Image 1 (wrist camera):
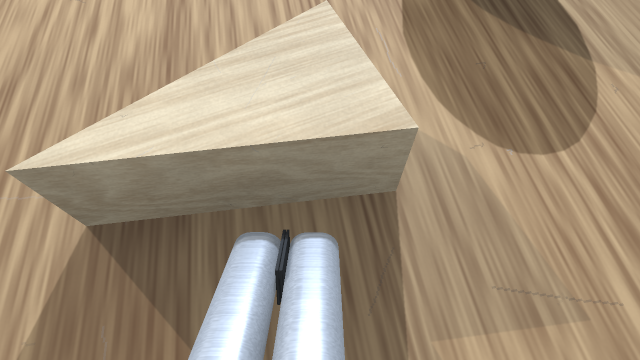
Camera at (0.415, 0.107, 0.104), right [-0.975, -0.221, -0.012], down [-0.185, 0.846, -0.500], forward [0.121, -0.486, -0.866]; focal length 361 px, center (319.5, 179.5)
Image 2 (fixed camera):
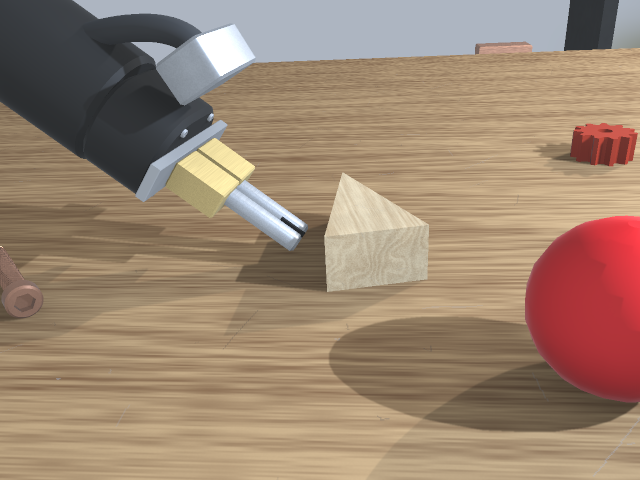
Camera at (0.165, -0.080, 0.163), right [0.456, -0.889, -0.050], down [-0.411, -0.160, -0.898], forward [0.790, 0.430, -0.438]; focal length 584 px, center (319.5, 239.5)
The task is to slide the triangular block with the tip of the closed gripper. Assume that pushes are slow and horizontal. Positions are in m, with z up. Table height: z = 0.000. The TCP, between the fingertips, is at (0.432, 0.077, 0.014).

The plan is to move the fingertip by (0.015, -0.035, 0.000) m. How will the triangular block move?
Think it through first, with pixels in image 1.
The push goes from (287, 244) to (269, 130).
In image 1, it goes mostly up.
The center of mass is at (269, 128). Projected to the push's height, it's at (270, 133).
The push's line passes through the center of mass.
Pushing up, through the center of mass, slides it with almost no turn.
Answer: It slides along with almost no turn.

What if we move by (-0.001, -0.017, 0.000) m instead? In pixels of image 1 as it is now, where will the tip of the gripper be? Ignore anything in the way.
(304, 190)

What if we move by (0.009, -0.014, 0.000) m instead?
(269, 192)
